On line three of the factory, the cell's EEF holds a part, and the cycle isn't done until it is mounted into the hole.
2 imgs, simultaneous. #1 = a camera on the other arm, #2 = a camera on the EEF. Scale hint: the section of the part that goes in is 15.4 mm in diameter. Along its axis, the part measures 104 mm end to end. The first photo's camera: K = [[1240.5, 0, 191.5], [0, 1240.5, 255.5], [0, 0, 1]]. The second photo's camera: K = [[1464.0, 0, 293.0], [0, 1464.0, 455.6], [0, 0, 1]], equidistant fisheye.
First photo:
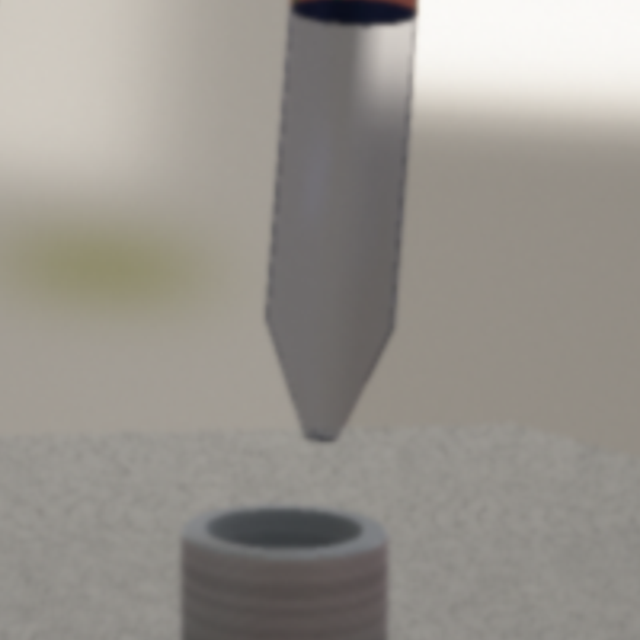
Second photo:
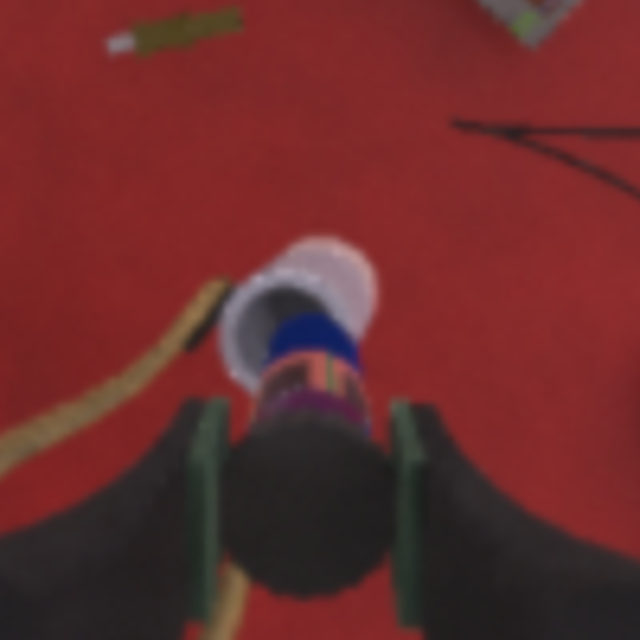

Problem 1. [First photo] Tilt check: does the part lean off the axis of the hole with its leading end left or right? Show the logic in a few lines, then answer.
Leading end at [320, 439]
50 mm back along its center line: [352, 24]
If it were straight, that would be at [321, 19]
The difference has a component of 31.9 px right
At about 8.42 px/mm, that's 31.9 / 8.42 = 3.8 mm
Its rear end leans asin(3.8 / 50) = 4° that way, so its leading end points left
Final answer: left
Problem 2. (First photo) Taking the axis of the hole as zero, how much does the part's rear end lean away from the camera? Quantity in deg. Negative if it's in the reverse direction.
4
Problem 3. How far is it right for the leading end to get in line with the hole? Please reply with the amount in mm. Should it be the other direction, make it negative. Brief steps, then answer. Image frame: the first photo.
Leading end at [320, 439], hole at [283, 527]
Gap along the axis ≈ 9.7 mm
Pushed straight in, it lands at [320, 519]
Its miss has a component of 36.4 px right
Scale that way ≈ 8.47 px/mm
Offset = 36.4 / 8.47 = 4.3 mm
Final answer: -4.3
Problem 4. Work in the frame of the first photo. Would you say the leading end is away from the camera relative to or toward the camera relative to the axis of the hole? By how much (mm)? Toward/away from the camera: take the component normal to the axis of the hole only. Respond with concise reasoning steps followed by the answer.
Leading end at [320, 439], hole at [283, 527]
Gap along the axis ≈ 9.7 mm
Pushed straight in, it lands at [320, 519]
Its miss has a component of 8.7 px away from the camera
Scale that way ≈ 2.12 px/mm
Offset = 8.7 / 2.12 = 4.1 mm
Final answer: away, 4.1 mm
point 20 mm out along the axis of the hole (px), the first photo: [284, 357]
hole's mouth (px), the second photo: [285, 337]
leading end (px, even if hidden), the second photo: [313, 346]
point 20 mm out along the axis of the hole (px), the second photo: [270, 355]
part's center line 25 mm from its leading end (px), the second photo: [312, 372]
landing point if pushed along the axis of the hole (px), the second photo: [318, 337]
